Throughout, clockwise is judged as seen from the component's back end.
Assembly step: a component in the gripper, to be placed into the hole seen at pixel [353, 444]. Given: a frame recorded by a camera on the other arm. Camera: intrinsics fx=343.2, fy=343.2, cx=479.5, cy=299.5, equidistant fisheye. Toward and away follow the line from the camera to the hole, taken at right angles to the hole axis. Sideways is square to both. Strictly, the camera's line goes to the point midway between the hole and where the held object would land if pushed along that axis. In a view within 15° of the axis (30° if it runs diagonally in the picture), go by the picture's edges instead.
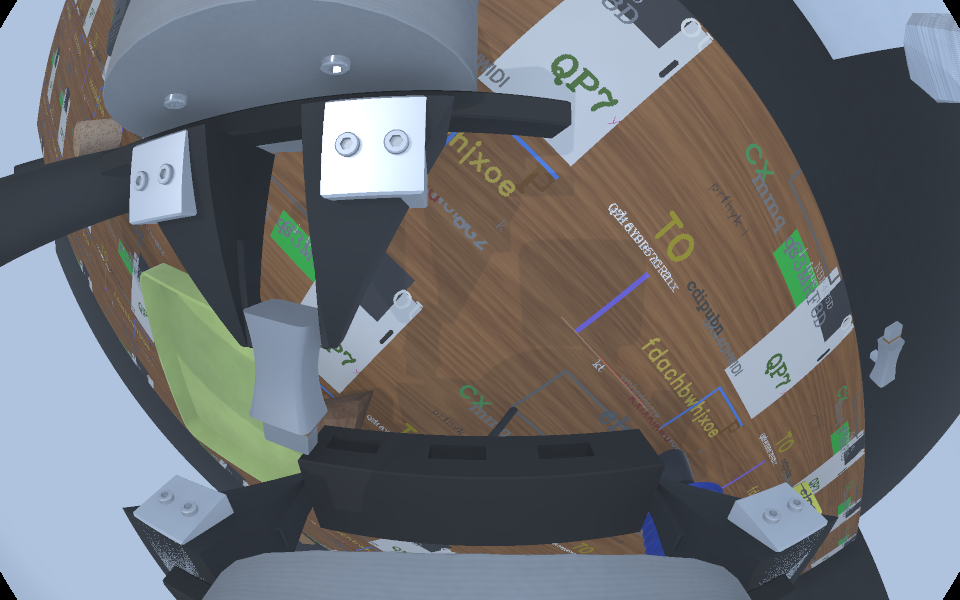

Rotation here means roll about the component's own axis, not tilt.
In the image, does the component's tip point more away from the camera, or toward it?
Away
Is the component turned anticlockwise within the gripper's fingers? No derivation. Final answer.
No
